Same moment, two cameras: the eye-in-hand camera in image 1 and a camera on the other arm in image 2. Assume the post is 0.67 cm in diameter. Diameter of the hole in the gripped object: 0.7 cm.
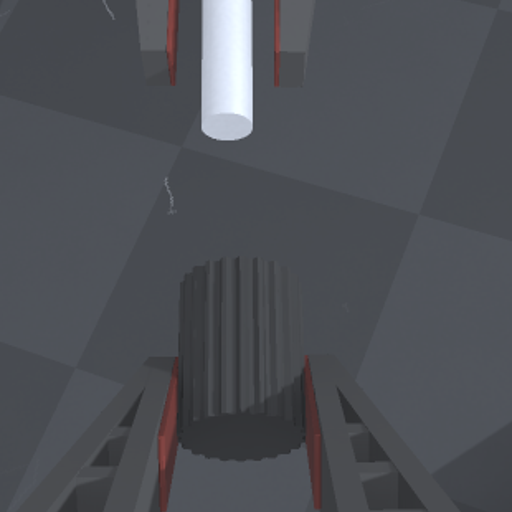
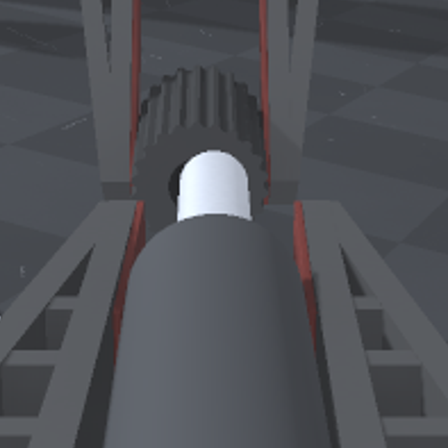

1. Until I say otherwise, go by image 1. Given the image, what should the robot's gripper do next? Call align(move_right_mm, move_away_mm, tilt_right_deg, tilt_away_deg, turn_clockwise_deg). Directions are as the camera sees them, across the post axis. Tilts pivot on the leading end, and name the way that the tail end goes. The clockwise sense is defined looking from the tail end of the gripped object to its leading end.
align(-1.7, -6.1, 0, 6, 0)
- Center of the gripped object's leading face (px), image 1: [240, 287]
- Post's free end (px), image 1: [227, 127]
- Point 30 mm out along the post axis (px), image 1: [227, 343]
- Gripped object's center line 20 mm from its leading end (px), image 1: [241, 433]
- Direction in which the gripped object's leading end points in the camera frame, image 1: [-0.02, -0.87, 0.49]
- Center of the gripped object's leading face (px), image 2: [199, 187]
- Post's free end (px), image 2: [213, 183]
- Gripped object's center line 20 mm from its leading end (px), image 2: [200, 125]
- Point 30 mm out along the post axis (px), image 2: [213, 112]
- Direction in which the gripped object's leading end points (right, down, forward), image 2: [0.02, 0.33, -0.94]
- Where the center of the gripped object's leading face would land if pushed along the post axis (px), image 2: [198, 243]
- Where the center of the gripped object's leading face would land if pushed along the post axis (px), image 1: [239, 151]
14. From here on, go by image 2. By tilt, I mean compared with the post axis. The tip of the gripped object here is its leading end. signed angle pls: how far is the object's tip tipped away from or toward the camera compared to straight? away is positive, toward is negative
+6°
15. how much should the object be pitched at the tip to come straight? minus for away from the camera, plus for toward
+6°
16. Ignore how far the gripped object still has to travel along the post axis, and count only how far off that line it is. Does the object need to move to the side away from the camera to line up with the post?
No
